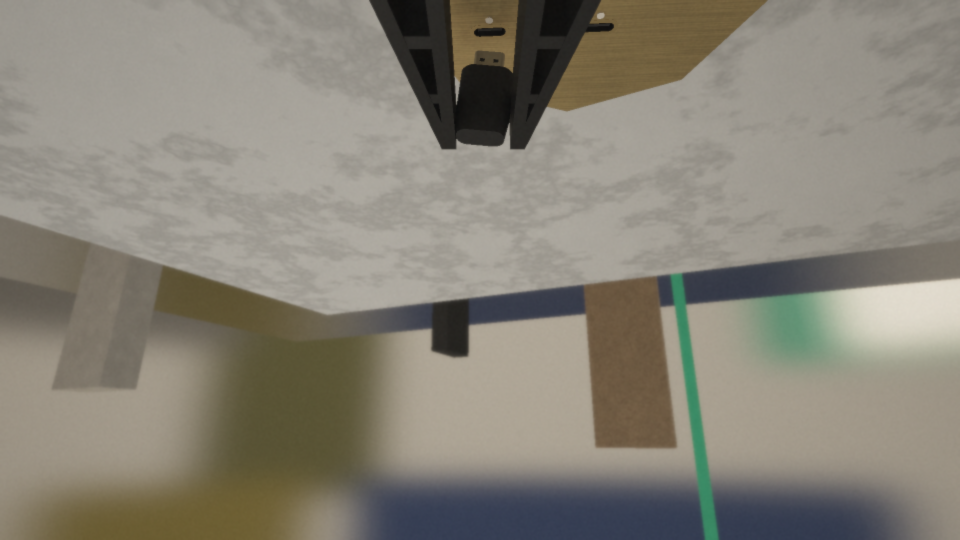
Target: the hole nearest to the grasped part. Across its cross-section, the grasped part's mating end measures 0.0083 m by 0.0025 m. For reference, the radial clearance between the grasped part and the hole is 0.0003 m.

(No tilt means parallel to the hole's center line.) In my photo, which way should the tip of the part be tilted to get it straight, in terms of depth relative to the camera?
Toward the camera
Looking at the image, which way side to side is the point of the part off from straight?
Right
